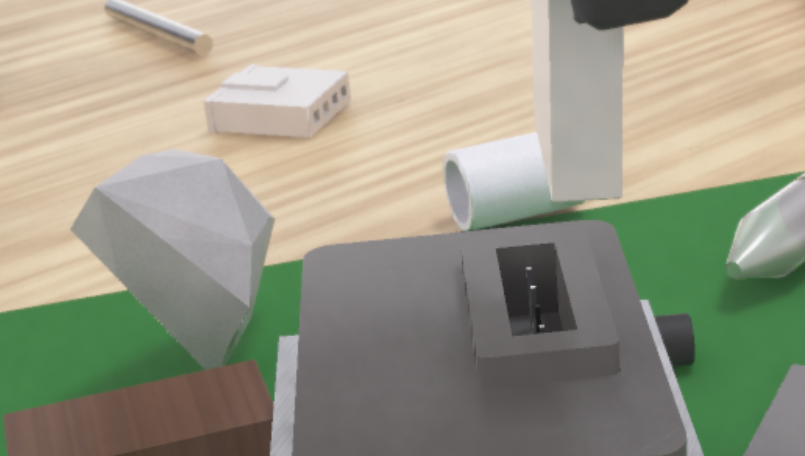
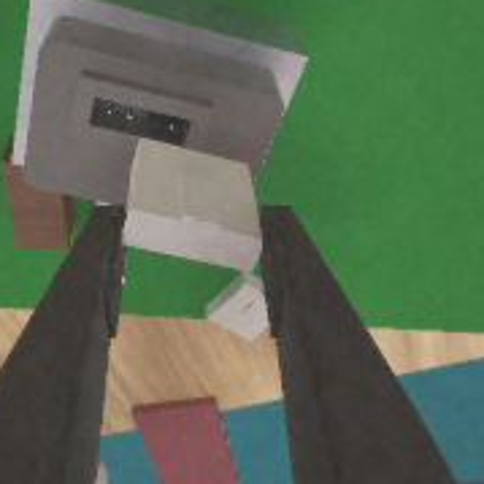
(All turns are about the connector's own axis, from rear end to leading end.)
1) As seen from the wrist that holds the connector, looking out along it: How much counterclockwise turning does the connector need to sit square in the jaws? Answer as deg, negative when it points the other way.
17
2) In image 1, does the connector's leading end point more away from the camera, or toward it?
Away
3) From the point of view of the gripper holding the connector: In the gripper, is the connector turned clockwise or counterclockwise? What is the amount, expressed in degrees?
17° clockwise
